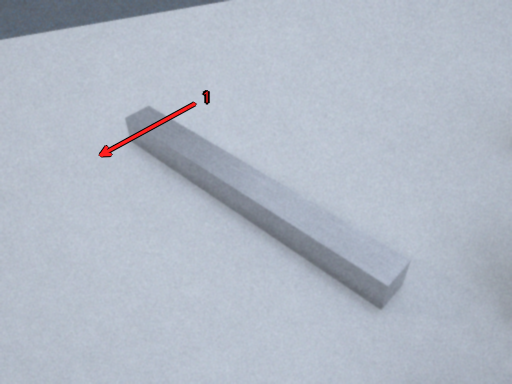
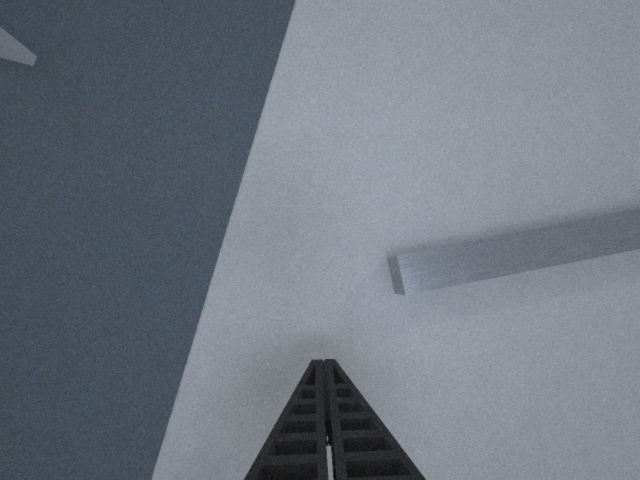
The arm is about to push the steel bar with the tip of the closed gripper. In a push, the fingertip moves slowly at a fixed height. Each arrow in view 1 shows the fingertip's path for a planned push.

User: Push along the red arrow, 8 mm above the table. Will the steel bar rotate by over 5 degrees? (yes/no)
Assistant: yes
